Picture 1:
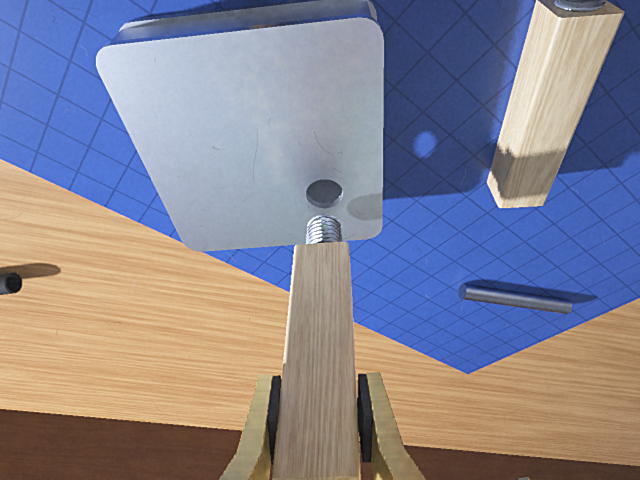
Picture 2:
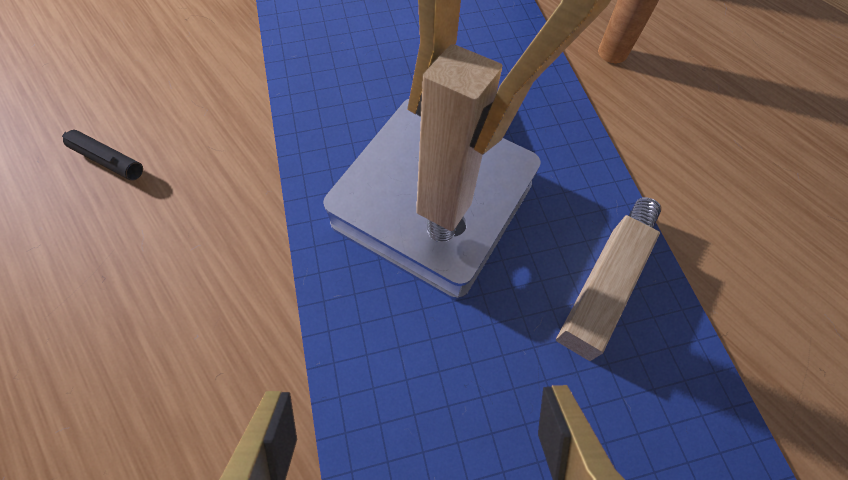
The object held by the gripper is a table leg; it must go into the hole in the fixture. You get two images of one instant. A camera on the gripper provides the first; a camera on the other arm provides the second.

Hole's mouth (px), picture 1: [324, 194]
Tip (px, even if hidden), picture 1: [324, 227]
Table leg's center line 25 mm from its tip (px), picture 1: [323, 266]
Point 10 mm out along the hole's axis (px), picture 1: [324, 209]
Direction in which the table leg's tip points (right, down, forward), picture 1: [0.02, -0.66, 0.75]
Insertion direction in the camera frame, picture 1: [0.00, -0.72, 0.70]
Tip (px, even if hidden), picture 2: [441, 230]
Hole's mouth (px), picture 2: [452, 223]
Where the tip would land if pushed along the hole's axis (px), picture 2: [440, 238]
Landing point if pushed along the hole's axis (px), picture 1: [324, 213]
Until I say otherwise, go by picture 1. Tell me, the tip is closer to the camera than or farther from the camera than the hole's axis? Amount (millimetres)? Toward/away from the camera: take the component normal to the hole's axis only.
11.7 mm farther
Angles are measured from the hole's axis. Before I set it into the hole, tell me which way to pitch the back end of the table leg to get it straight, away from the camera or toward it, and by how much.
Away from the camera by 4.2°
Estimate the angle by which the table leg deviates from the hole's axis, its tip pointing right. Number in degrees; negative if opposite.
1.4
